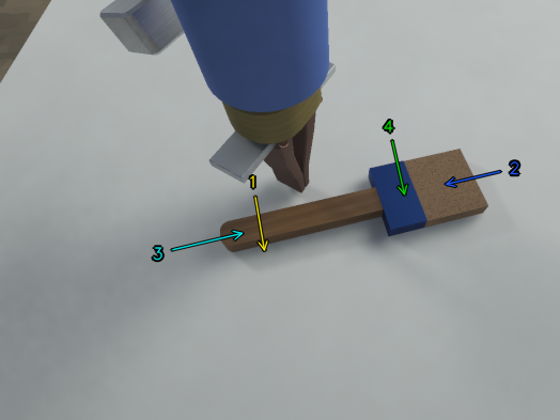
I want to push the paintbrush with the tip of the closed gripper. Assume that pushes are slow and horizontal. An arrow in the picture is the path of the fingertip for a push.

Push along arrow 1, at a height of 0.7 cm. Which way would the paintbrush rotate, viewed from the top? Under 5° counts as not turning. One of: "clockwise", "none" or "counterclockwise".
counterclockwise

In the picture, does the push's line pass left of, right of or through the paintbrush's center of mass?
Left of it

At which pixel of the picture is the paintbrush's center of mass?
(378, 201)

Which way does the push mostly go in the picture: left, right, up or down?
down

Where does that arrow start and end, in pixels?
From (255, 196) to (264, 249)
